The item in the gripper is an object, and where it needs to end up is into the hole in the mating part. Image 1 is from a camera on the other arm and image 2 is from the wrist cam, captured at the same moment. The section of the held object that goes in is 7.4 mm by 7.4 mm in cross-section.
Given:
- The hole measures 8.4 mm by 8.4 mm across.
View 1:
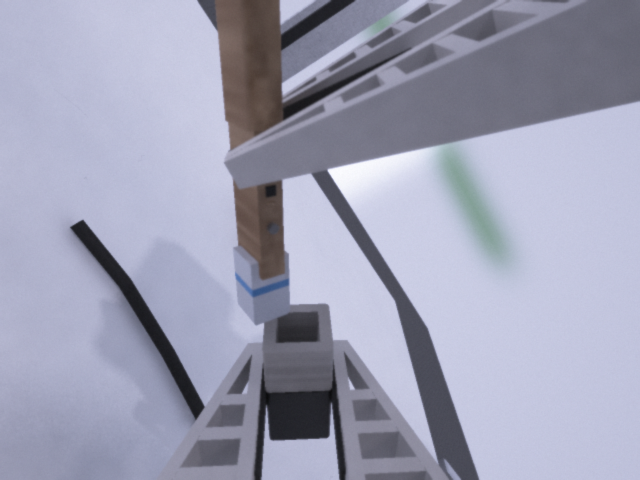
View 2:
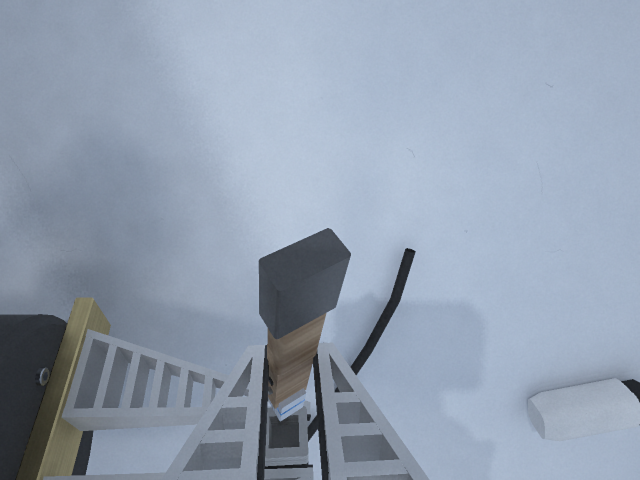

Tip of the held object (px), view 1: [263, 310]
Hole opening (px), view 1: [297, 326]
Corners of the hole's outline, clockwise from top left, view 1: [276, 312], [317, 311], [320, 341], [275, 343]
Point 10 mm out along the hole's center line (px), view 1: [297, 286]
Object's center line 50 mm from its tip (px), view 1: [247, 15]
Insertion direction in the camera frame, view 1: [-0.01, 0.85, 0.53]
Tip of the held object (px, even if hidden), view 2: [284, 403]
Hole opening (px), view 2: [283, 431]
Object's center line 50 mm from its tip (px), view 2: [296, 323]
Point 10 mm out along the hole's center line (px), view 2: [282, 421]
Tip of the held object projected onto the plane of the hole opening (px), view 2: [285, 407]
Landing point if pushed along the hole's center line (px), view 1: [265, 325]
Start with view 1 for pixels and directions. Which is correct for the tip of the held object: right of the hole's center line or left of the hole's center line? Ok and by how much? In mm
Left, 6 mm
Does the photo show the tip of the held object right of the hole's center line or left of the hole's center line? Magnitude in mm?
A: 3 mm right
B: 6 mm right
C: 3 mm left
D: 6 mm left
D
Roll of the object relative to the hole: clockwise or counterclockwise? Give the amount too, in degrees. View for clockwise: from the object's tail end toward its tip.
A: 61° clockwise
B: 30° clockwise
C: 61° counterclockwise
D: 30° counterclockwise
D
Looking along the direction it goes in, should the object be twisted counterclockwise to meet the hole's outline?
No.
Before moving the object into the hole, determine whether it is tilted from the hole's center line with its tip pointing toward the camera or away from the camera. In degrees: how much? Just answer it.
Toward, 5°
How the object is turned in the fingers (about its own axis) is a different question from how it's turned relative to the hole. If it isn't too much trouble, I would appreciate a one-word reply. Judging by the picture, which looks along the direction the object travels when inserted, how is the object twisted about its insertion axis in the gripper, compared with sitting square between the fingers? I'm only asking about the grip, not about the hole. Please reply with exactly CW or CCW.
CCW
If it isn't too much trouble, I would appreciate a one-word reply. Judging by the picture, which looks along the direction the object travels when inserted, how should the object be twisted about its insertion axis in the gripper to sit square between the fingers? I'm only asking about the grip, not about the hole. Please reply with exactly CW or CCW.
CW
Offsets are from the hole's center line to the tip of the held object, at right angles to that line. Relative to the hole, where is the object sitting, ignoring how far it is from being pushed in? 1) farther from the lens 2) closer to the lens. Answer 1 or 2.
1
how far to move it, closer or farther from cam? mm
closer, 1 mm
